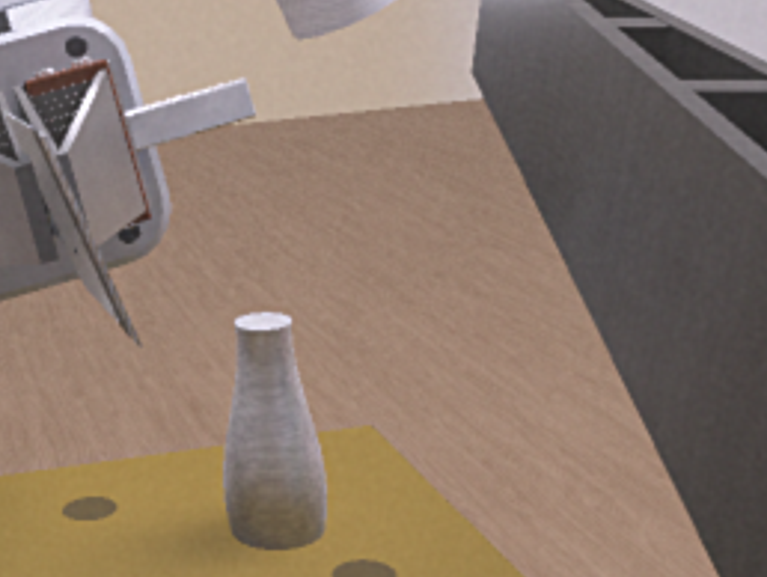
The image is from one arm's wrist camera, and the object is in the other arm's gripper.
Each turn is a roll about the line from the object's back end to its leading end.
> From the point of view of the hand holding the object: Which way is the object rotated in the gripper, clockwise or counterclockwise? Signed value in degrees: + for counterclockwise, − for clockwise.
-9
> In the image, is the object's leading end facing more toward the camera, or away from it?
toward
